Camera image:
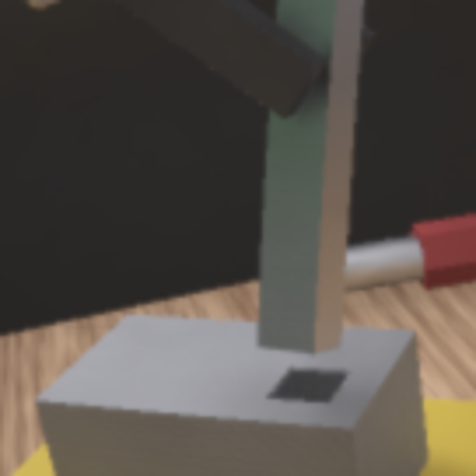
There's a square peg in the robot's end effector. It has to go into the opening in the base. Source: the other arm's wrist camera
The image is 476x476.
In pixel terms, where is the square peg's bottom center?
(299, 347)
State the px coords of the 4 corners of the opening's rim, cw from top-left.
(292, 367), (349, 371), (327, 401), (268, 397)
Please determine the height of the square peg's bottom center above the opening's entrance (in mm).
10 mm
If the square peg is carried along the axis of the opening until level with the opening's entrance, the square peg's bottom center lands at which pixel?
(305, 389)
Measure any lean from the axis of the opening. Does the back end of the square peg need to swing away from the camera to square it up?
No
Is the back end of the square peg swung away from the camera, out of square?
Yes
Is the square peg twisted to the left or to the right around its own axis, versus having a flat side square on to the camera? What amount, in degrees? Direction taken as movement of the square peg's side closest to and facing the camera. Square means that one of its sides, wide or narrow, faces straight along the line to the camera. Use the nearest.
Left, 26°
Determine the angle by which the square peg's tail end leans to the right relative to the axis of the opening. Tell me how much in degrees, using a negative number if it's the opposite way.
11
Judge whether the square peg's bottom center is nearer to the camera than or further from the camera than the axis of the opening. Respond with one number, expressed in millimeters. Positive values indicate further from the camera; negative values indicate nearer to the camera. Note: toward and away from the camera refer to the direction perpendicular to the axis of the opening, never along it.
-2
